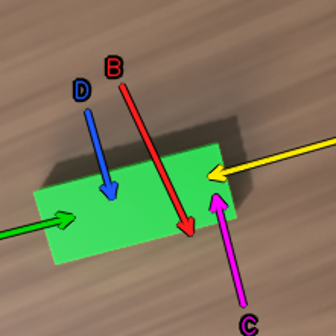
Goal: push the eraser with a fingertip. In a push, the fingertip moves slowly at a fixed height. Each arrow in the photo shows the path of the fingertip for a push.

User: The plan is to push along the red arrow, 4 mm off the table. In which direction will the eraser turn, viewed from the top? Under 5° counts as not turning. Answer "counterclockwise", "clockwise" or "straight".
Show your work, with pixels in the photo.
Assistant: The push goes from (122, 86) to (190, 233).
In the photo, it goes mostly down.
The center of mass is at (137, 202).
The push's line passes right of the center of mass.
Pushing down, right of the center of mass, turns it clockwise.
Answer: clockwise
